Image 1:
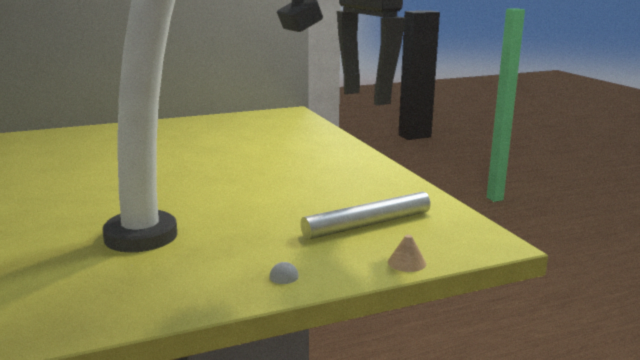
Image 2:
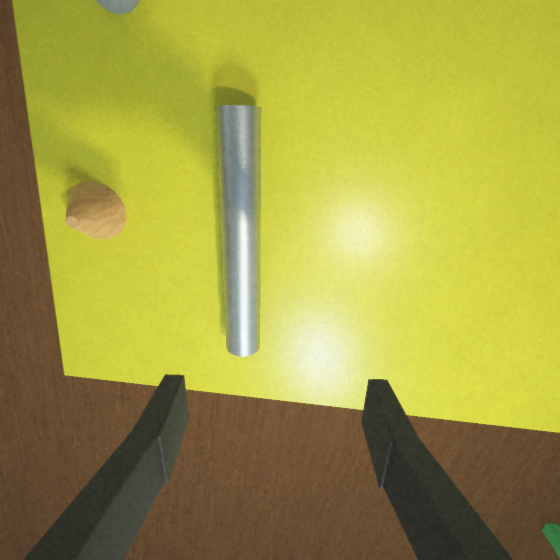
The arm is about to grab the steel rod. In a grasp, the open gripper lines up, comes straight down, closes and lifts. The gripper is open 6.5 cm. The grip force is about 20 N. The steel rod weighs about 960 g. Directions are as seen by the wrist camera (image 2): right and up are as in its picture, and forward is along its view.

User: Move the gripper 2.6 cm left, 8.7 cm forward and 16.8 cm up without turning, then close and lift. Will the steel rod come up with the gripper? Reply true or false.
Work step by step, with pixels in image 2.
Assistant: Open fingertips: [184, 78] and [288, 81]
Their height above the table: 1.6 cm
Way in: clear.
Between the pads: nothing. They close 0.4 cm to the side of it.
Answer: false

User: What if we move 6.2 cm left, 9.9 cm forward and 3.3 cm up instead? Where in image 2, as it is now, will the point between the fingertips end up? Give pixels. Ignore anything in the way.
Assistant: [183, 295]

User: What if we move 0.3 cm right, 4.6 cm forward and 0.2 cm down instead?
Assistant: [283, 370]
